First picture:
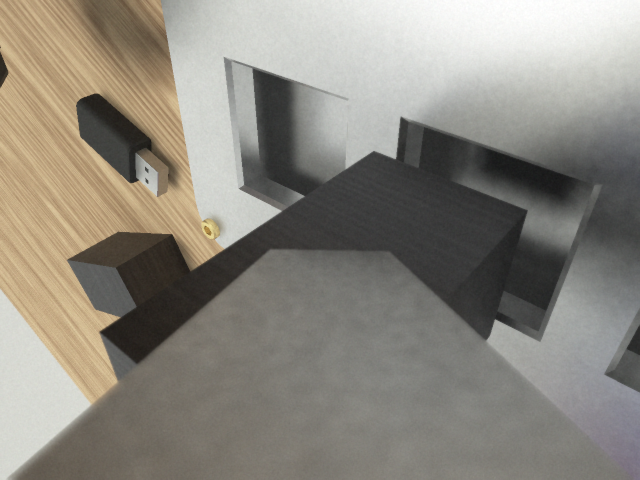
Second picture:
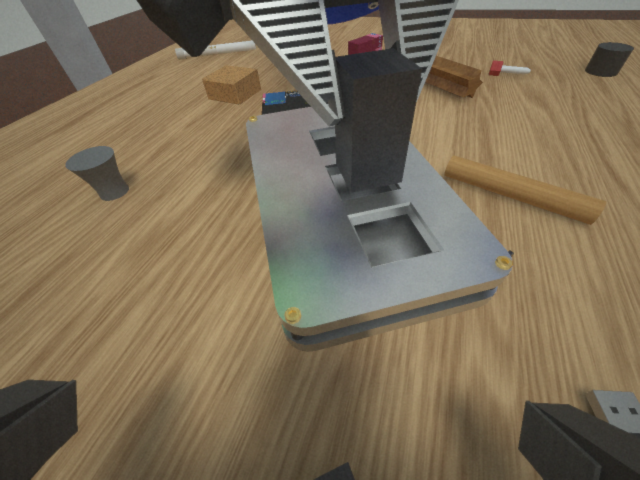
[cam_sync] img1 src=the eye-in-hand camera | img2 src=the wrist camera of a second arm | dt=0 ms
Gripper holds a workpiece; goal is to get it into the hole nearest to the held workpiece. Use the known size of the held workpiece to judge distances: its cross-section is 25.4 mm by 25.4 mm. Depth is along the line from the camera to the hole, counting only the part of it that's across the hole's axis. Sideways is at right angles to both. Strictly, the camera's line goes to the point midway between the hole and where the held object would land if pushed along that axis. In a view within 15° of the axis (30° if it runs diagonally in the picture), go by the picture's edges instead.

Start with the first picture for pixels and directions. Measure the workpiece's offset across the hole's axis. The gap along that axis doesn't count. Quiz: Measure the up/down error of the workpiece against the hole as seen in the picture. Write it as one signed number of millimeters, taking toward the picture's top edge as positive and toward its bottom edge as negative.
+2.9 mm

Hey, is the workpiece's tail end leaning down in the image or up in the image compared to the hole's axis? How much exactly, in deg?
0°

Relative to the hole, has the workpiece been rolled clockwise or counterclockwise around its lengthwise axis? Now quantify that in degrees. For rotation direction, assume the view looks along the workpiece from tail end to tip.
0°

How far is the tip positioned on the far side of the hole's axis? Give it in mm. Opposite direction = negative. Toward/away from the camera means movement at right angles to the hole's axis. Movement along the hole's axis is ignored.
3.3

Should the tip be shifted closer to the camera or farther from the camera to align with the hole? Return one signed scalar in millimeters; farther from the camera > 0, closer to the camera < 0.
-3.3

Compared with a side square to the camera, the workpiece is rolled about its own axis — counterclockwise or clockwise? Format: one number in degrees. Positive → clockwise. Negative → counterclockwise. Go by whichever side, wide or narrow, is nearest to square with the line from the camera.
-28
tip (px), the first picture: [433, 245]
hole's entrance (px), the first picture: [472, 231]
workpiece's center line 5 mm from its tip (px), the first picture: [416, 260]
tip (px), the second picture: [367, 172]
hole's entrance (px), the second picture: [361, 176]
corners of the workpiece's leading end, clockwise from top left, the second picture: [335, 163], [381, 154], [401, 182], [350, 192]
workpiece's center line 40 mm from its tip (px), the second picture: [373, 88]
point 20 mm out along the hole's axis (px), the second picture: [363, 141]
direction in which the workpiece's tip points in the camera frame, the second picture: [0.06, 0.67, 0.74]
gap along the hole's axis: 5.1 mm
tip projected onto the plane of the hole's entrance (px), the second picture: [366, 180]
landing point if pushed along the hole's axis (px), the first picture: [448, 230]
